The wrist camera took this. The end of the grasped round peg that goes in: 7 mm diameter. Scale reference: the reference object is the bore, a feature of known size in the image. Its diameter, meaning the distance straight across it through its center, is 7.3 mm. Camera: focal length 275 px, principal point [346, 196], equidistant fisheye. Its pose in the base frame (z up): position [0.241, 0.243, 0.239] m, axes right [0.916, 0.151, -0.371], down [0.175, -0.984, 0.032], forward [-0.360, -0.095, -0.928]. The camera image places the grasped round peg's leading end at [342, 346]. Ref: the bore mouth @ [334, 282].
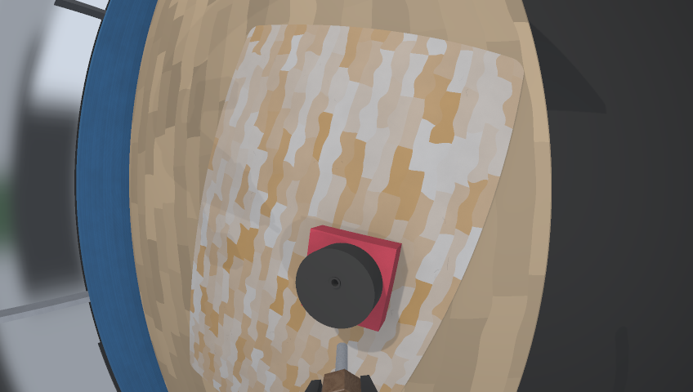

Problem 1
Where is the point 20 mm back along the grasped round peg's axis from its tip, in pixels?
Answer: [341, 363]

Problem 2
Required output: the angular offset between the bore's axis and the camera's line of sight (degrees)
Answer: 31

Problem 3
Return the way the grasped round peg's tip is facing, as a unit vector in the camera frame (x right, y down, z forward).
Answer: [0.00, 0.00, 1.00]

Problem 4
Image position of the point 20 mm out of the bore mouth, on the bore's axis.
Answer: [325, 289]

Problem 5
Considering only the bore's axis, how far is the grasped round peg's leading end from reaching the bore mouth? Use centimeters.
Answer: 8.45 cm

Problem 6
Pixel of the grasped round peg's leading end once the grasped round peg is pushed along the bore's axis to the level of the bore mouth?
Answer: [378, 299]

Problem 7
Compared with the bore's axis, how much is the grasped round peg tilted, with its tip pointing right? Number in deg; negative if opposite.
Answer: -22

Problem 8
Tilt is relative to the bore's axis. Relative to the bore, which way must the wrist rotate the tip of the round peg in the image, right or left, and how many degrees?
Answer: Right, 22 degrees

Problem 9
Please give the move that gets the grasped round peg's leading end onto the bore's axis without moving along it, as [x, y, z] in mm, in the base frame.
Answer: [-44.0, 3.7, 0.0]

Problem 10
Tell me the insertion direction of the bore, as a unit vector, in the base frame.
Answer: [0.00, 0.00, -1.00]

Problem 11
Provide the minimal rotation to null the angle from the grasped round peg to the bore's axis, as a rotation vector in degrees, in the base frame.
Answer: [6, -21, 0]

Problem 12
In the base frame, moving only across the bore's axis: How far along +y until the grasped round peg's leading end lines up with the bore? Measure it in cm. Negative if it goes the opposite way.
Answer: 0.37

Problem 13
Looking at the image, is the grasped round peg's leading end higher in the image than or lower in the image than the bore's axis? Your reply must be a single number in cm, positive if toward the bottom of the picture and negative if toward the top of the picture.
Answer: 1.08

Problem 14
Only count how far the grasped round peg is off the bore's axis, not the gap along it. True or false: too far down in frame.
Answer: True
